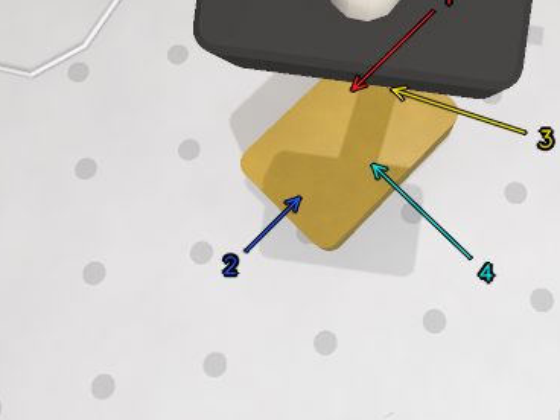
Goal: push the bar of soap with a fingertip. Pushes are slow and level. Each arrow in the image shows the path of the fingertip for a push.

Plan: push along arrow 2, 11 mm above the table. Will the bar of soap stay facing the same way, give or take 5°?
Yes.
